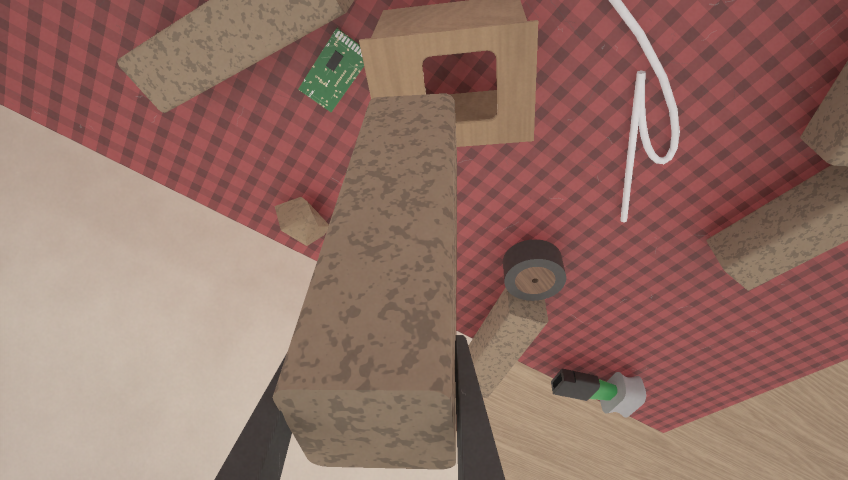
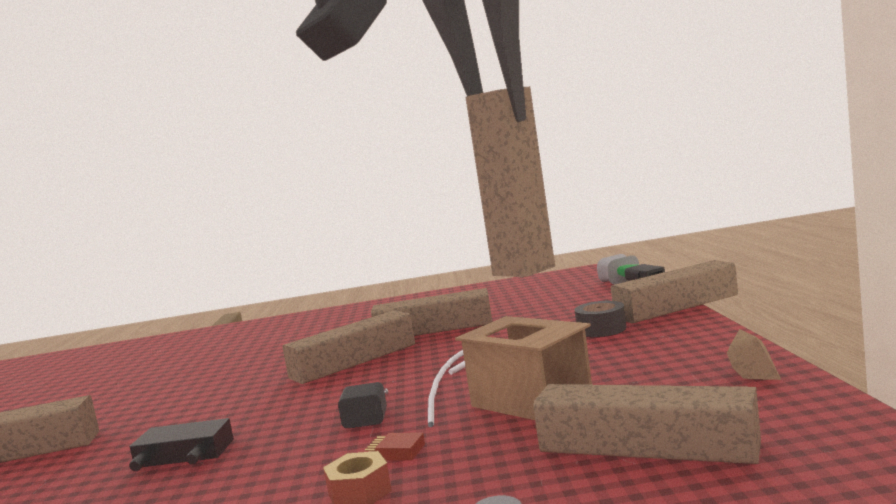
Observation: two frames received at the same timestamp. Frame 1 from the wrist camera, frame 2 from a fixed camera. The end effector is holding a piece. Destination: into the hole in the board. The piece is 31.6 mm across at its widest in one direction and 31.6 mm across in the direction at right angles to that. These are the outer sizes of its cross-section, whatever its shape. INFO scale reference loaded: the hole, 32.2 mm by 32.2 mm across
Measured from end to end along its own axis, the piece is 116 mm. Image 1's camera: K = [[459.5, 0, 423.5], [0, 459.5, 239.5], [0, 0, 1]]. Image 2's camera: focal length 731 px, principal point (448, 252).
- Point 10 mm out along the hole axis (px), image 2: (513, 316)
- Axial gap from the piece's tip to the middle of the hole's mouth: 43.4 mm
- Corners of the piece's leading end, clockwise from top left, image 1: (366, 97), (454, 92), (457, 168), (379, 171)
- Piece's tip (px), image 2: (523, 270)
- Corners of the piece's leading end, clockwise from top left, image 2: (489, 275), (521, 264), (557, 265), (525, 277)
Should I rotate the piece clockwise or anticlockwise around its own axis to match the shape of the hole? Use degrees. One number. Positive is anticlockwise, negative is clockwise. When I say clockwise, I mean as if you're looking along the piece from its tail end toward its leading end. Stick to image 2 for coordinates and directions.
2
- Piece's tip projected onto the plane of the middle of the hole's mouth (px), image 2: (532, 334)
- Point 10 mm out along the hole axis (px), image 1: (460, 99)
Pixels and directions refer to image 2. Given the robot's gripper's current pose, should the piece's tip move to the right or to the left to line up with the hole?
Left
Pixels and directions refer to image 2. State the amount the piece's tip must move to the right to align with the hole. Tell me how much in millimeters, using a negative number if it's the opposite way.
-11.1
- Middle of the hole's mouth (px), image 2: (515, 330)
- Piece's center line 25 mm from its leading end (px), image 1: (409, 171)
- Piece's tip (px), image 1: (414, 134)
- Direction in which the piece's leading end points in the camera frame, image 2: [0.16, 0.98, 0.15]
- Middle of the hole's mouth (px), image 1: (460, 90)
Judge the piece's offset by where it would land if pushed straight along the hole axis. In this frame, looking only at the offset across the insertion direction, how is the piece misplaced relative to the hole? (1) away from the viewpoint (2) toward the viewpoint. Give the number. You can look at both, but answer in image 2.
2
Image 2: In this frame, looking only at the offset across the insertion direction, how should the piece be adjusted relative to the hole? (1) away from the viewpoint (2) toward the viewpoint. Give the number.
1
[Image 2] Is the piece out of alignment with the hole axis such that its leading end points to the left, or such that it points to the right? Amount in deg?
0°
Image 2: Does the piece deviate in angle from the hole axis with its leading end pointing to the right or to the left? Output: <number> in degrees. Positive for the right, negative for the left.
0
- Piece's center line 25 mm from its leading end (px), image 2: (518, 233)
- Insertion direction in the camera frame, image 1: [0.06, -0.66, 0.75]
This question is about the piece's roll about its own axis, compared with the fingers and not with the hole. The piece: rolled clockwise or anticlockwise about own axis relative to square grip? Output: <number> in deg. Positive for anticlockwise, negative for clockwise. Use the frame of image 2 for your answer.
5
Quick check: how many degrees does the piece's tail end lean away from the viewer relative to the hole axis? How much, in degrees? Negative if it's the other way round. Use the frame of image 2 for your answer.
0
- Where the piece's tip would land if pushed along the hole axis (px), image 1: (422, 87)
